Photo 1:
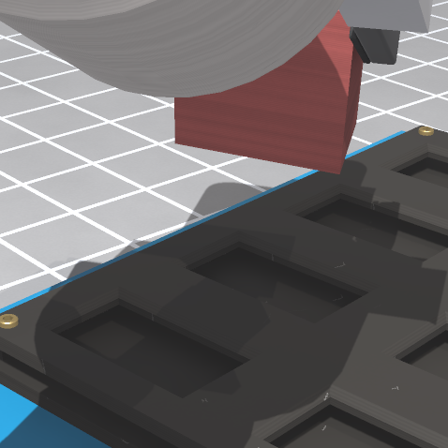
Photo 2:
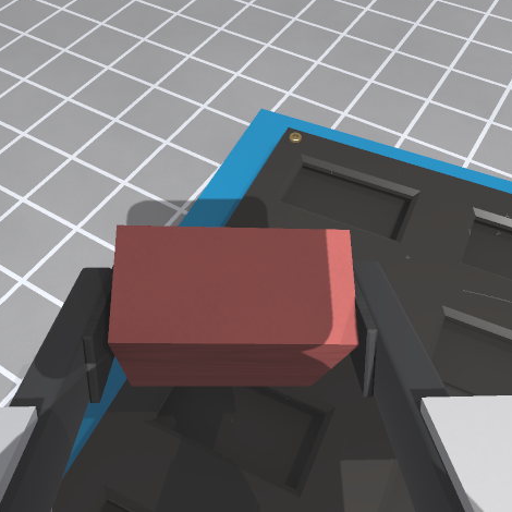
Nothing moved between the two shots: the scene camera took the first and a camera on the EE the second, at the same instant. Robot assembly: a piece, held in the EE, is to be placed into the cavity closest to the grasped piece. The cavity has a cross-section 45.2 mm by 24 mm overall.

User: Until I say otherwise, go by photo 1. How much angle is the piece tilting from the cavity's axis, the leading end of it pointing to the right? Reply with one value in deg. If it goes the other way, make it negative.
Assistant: -1.0

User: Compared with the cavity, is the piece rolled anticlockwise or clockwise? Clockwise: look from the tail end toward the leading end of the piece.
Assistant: Anticlockwise

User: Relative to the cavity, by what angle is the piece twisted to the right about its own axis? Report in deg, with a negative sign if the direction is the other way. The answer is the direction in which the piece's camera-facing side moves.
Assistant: 26.7

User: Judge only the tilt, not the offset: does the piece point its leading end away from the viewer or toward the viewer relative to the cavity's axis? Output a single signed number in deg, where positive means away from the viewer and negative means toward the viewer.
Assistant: 17.9

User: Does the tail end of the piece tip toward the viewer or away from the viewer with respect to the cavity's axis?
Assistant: Toward

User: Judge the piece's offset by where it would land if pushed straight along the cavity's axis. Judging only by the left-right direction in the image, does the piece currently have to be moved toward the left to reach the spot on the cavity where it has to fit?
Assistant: No

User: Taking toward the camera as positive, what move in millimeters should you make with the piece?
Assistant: 2.3 mm

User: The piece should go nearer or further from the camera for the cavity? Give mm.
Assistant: Nearer, 2.3 mm.
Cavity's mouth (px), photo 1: [273, 273]
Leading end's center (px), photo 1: [266, 133]
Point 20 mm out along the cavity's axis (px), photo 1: [276, 205]
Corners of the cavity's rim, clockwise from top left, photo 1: [181, 262], [239, 234], [370, 285], [313, 318]
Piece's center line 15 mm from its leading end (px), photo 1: [268, 85]
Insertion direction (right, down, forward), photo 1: [0.00, 0.91, 0.42]
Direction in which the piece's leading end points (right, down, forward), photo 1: [0.01, 0.74, 0.68]
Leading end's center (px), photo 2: [221, 341]
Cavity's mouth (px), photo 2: [239, 413]
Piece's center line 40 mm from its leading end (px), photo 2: [232, 294]
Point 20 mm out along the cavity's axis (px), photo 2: [238, 382]
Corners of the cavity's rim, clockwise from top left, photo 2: [190, 350], [327, 409], [295, 487], [150, 417]
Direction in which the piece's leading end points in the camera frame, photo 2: [-0.08, 0.40, 0.91]
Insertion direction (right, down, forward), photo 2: [0.01, 0.65, 0.76]
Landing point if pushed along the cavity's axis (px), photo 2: [226, 408]
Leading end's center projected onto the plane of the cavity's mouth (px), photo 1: [261, 269]
